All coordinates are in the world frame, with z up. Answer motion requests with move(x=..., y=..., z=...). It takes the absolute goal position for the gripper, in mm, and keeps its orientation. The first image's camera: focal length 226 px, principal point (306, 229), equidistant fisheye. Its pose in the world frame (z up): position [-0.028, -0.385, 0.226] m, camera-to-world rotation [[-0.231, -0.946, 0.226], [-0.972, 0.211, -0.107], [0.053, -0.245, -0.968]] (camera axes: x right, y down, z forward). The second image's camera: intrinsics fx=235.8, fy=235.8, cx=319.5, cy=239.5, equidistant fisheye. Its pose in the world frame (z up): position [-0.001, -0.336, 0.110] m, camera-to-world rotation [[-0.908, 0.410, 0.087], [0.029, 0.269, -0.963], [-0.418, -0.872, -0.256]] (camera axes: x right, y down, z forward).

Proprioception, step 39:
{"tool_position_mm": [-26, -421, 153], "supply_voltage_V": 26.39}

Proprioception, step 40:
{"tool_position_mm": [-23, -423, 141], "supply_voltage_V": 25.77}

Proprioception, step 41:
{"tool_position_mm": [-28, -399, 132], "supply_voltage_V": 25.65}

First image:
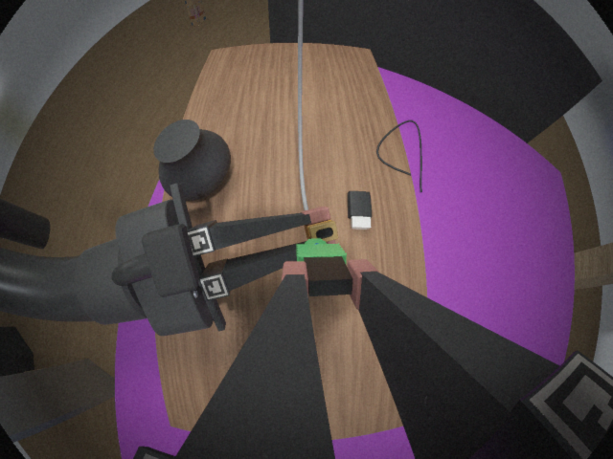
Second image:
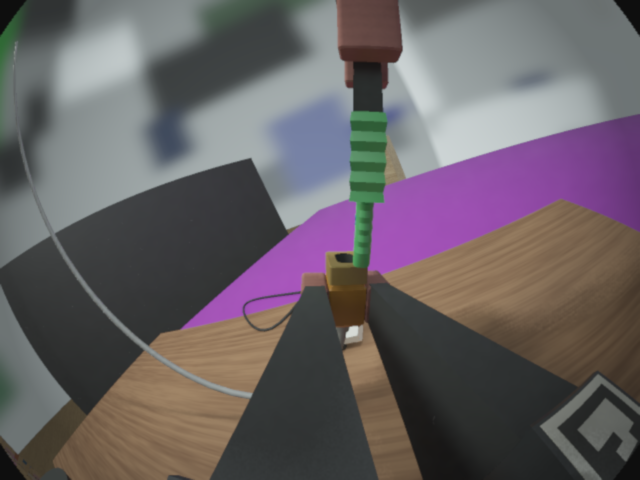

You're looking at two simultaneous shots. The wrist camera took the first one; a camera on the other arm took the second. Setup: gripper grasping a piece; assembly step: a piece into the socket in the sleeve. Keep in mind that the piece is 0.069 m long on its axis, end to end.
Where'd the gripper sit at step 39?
[-26, -421, 153]
